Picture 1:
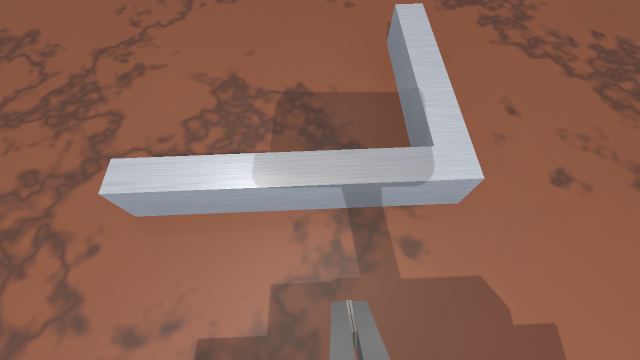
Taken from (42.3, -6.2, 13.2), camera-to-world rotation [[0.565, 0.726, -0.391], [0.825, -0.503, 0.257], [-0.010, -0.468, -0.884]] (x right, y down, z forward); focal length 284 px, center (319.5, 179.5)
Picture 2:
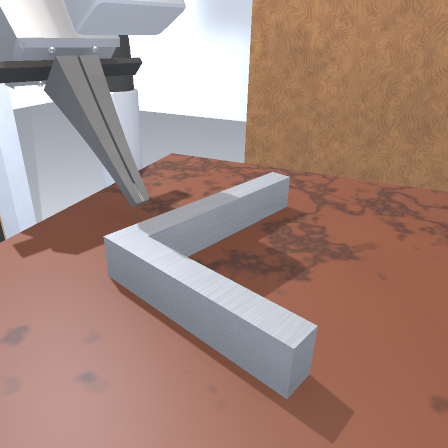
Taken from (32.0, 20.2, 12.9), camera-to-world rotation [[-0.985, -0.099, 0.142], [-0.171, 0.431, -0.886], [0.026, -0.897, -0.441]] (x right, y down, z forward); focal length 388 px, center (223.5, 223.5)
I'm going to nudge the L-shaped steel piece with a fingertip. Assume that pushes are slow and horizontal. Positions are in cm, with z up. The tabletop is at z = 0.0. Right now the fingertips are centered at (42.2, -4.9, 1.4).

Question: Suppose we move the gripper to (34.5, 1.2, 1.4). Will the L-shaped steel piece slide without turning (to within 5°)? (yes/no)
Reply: yes

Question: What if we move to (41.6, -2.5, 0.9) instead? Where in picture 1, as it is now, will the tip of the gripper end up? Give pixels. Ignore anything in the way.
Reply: (385, 259)

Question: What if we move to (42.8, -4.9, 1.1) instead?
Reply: (357, 322)

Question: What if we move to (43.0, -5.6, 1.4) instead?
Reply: (347, 338)
